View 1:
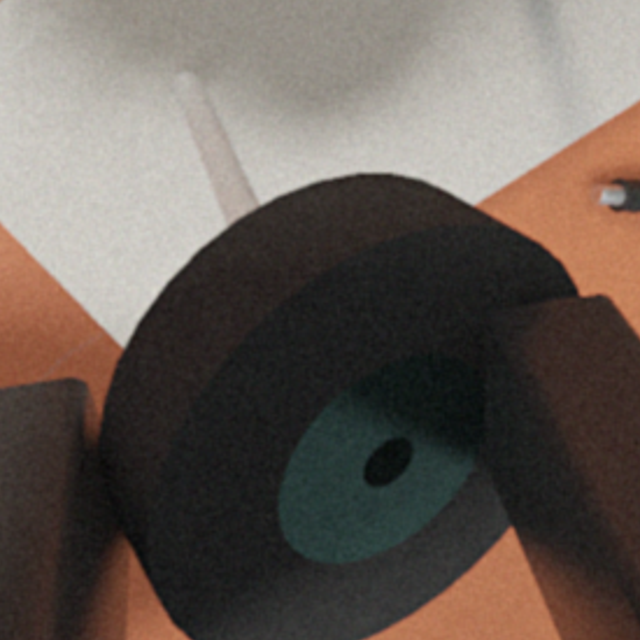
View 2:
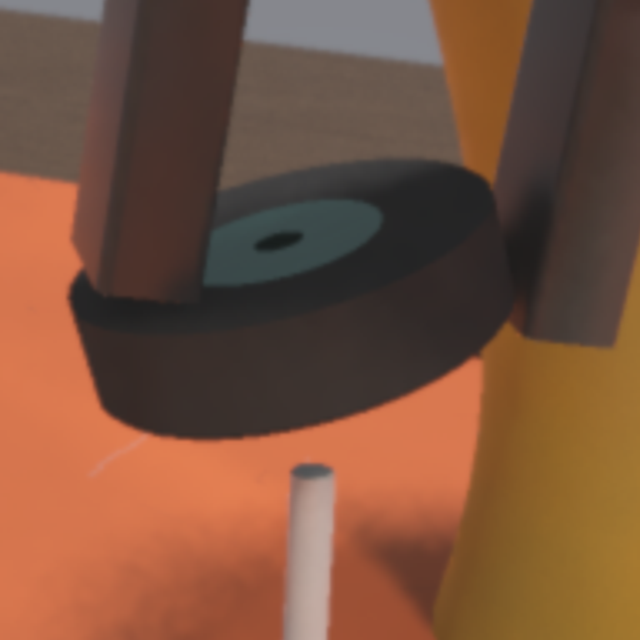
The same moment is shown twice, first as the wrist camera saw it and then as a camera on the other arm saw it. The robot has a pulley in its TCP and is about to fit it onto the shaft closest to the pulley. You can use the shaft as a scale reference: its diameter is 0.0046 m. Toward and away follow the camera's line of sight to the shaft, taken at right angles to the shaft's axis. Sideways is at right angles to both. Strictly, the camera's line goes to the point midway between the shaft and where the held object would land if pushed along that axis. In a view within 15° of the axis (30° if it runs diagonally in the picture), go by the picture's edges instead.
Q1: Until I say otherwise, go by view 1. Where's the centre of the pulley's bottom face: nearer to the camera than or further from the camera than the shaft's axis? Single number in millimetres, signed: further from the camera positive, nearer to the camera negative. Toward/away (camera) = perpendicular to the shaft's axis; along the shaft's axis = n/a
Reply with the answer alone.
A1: 3.9

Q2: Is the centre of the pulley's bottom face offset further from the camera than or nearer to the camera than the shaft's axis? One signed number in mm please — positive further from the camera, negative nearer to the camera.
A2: 3.9

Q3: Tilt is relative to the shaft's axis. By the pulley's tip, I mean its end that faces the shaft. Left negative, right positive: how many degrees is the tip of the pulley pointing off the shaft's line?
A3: -16°

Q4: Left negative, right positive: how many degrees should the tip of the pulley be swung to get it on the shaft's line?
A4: 16°
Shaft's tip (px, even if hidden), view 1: (272,281)
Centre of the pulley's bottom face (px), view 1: (313,385)
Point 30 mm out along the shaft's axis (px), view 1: (375,515)
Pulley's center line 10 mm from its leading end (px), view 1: (380,453)
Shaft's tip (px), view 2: (313,469)
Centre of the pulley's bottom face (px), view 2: (305,345)
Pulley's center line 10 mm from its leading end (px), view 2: (281,252)
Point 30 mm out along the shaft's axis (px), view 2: (327,172)
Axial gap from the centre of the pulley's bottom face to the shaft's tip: 11.6 mm
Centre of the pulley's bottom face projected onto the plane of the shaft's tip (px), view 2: (300,455)
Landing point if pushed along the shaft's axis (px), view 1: (281,311)
